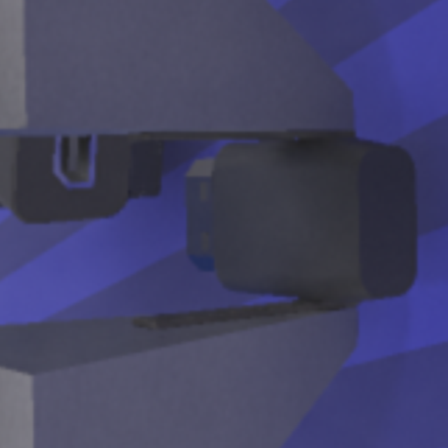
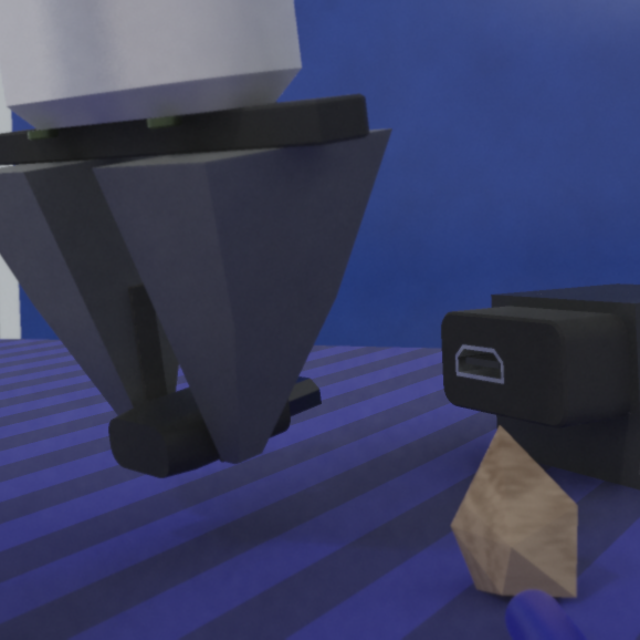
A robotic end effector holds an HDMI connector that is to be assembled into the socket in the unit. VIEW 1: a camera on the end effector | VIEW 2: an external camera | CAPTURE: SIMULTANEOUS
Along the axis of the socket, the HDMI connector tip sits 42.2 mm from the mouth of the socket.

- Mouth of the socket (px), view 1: [75, 137]
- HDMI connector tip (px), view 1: [199, 214]
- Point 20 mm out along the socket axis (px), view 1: [128, 174]
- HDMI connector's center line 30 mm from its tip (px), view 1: [358, 220]
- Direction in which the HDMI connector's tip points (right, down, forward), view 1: [-0.62, 0.00, 0.78]
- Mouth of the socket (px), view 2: [478, 363]
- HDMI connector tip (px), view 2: [294, 386]
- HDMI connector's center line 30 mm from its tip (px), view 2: [161, 438]
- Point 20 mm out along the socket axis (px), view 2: [394, 373]
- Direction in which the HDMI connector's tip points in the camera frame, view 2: [0.70, -0.17, 0.69]
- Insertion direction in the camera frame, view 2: [0.88, -0.04, 0.47]
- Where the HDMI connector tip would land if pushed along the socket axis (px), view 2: [482, 363]
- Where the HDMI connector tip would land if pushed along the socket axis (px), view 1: [76, 129]
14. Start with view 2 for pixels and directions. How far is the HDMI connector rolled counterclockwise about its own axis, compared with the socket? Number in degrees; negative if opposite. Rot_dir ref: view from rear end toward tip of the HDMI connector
-3
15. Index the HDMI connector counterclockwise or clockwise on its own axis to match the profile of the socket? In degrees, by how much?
Counterclockwise, 3°
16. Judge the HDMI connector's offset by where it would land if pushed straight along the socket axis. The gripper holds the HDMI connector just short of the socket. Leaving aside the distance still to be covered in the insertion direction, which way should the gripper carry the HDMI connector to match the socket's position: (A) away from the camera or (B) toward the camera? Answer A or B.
A
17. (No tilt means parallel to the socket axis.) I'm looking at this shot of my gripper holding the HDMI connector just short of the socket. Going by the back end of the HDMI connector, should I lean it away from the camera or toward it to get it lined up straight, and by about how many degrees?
Away from the camera, 15°
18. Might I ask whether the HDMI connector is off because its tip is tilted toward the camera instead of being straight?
No
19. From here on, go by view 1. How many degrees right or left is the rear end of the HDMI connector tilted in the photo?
10° right.
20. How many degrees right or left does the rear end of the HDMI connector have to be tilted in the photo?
10° left.
